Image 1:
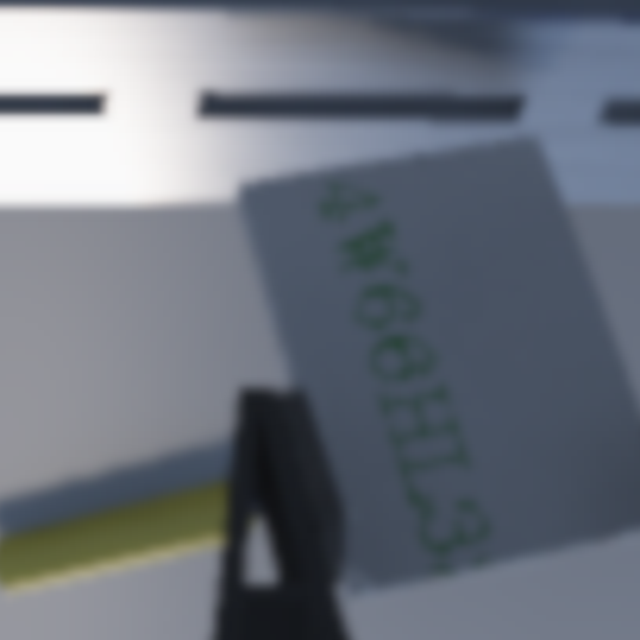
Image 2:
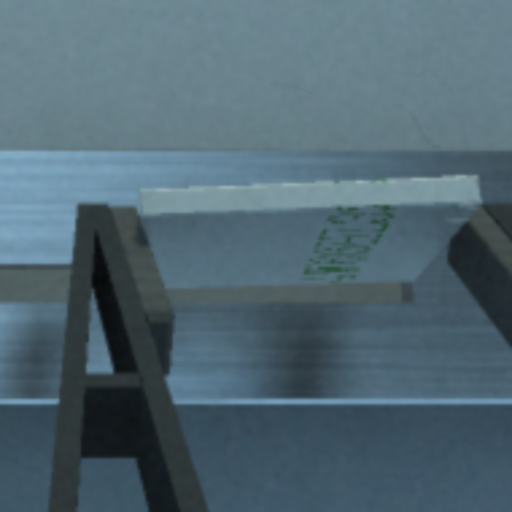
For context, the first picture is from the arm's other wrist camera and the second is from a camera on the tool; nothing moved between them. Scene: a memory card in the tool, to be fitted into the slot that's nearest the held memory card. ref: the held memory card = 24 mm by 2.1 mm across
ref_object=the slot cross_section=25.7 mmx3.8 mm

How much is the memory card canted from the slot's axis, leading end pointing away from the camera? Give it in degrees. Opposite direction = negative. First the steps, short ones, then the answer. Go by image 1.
If it were straight, the memory card would be seen about 58° from end-on
It's seen about 62° from end-on
Its back end leans 62 - 58 = 4° away from the camera, so its leading end points toward the camera
Answer: -4
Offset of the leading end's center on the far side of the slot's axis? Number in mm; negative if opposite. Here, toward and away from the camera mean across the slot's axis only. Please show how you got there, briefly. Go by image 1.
Image 1: leading end at (388, 163), slot at (362, 106)
Image 2: leading end at (278, 274), slot at (279, 283)
Let g be the gap along the axis, d the offset away from image 1's camera, and s the offset to the right in image 1
s ≈ 1.4 mm
In image 1 it looks 4.4 mm out along the axis: 0.83 g + 0.57 d = 4.4
In image 2 it looks -0.8 mm across the axis (down is positive): -0.96 d - 0.29 s = -0.8
Solving: g = 5.0 mm, d = 0.4 mm
Answer: 0.4
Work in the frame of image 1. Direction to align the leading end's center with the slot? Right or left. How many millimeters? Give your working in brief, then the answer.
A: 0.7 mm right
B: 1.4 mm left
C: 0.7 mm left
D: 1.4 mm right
Leading end at (388, 163), slot at (362, 106)
Gap along the axis ≈ 5.1 mm
Pushed straight in, it lands at (381, 107)
Its miss has a component of 18.2 px right
Scale that way ≈ 12.99 px/mm
Offset = 18.2 / 12.99 = 1.4 mm
Answer: B
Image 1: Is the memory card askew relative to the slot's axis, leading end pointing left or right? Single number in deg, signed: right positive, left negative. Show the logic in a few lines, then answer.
Leading end at (388, 163)
30 mm back along its center line: (510, 537)
If it were straight, that would be at (433, 544)
The difference has a component of 78.4 px right
At about 14.72 px/mm, that's 78.4 / 14.72 = 5.3 mm
Its back end leans asin(5.3 / 30) = 10° that way, so its leading end points left
Answer: -10
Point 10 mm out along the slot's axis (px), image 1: (377, 219)
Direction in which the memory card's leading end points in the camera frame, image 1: [-0.19, -0.86, 0.47]
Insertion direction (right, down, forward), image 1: [0.00, -0.87, 0.49]
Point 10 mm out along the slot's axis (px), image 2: (307, 265)
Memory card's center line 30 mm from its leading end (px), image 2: (303, 202)
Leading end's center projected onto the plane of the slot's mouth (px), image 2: (264, 283)
